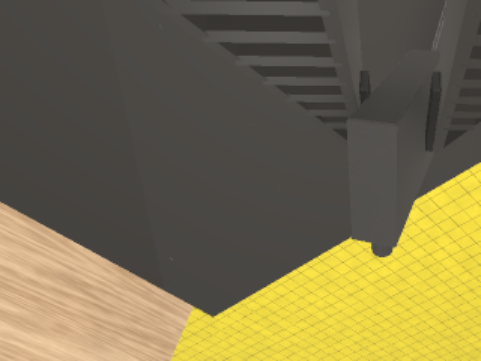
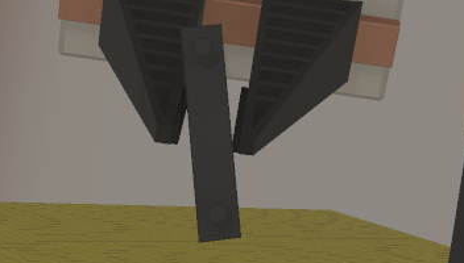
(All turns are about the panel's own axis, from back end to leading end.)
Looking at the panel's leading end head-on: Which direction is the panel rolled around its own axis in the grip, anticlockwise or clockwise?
Anticlockwise
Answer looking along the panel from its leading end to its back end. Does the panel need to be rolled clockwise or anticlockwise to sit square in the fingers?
Clockwise
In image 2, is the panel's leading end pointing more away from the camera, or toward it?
Toward
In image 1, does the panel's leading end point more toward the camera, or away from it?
Away
